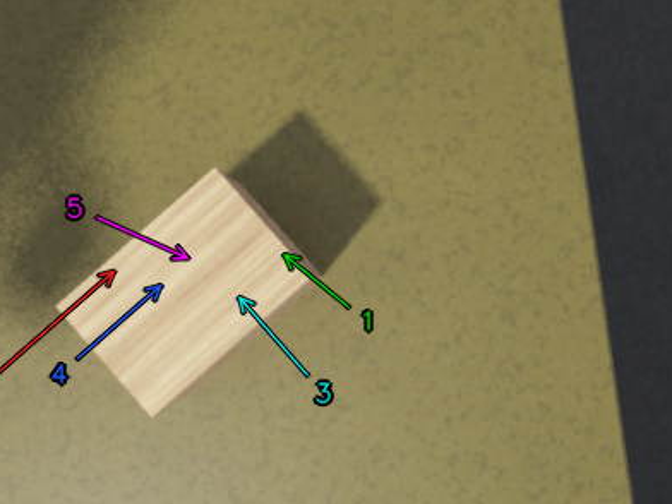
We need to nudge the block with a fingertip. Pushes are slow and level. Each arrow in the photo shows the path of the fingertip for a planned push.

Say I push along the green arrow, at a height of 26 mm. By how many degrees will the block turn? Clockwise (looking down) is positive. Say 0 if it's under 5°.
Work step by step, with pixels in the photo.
The push goes from (348, 307) to (284, 255).
In the photo, it goes mostly left.
The center of mass is at (201, 290).
The push's line passes above the center of mass.
Pushing left, above the center of mass, turns it counterclockwise.
Answer: -17
